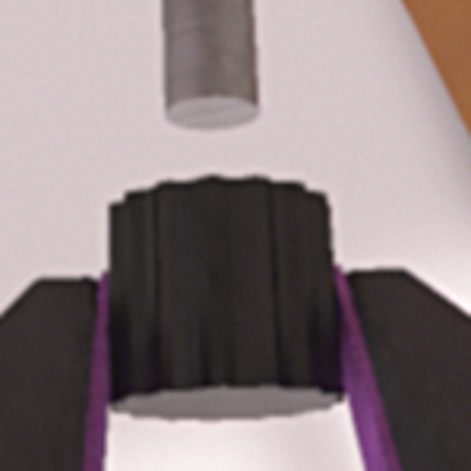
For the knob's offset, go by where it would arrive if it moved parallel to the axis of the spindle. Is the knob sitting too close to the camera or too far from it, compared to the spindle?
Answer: Too close
